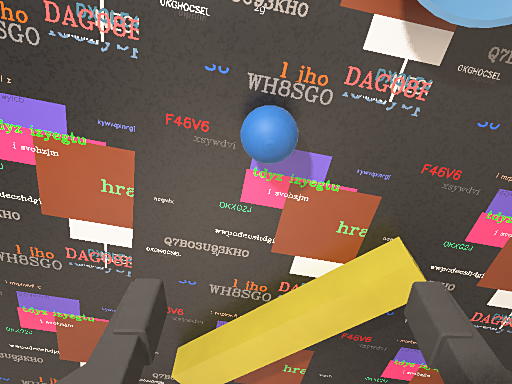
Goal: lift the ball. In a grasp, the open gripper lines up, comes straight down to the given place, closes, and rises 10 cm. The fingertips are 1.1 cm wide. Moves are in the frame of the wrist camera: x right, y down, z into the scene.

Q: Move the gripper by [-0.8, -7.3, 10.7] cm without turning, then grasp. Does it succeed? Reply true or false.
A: true

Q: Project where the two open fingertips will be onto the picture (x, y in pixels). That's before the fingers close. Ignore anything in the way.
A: [198, 121] and [317, 122]

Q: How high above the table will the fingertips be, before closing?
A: 2.0 cm

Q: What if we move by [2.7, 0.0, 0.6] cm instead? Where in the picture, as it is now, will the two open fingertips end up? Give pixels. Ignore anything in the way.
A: [256, 289] and [484, 291]

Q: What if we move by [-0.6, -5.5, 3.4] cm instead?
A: [173, 130] and [354, 131]
